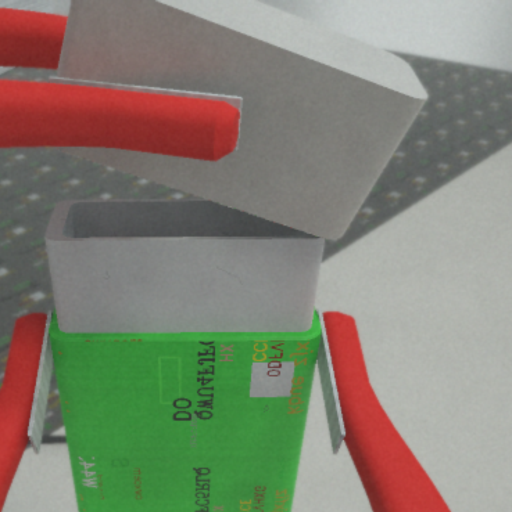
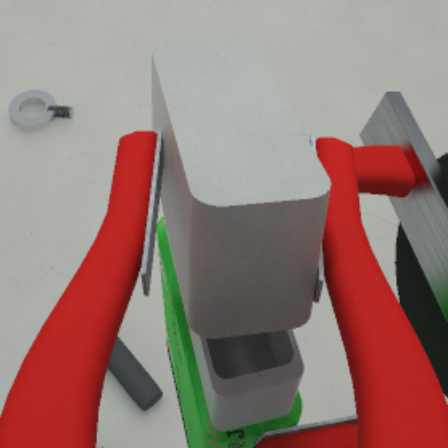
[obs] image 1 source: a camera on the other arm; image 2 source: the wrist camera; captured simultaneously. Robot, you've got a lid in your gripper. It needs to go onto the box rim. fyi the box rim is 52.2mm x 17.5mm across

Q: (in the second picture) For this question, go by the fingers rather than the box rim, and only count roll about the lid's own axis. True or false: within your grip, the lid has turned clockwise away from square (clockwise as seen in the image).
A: False

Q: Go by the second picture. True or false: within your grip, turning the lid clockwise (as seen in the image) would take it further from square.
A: False

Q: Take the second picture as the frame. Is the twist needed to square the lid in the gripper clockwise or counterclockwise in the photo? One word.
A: clockwise

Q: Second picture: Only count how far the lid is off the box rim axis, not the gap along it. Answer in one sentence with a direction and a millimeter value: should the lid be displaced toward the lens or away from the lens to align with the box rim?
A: It should be displaced 3 mm toward the lens.

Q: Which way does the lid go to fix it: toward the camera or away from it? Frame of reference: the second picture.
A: Toward the camera, 3 mm.

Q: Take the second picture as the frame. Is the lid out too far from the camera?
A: Yes

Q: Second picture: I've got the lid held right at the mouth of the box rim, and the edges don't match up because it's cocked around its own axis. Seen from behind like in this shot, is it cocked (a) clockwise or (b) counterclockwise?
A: a

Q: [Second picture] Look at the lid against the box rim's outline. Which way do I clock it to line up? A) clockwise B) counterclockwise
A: B

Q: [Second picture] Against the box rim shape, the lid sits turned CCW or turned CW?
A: CW

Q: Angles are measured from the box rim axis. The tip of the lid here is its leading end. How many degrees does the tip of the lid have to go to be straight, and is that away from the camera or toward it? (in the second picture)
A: 20°, away from the camera

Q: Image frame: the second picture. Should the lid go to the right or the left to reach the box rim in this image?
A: The right
